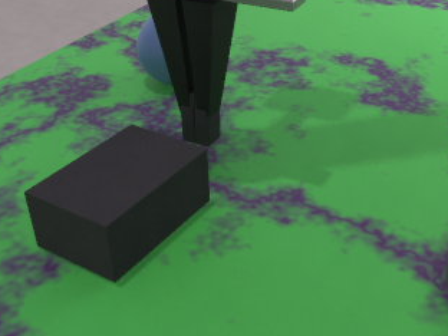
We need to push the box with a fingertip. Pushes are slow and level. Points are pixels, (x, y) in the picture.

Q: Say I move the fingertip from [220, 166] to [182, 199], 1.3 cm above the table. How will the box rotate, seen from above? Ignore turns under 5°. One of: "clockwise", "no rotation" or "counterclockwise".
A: clockwise
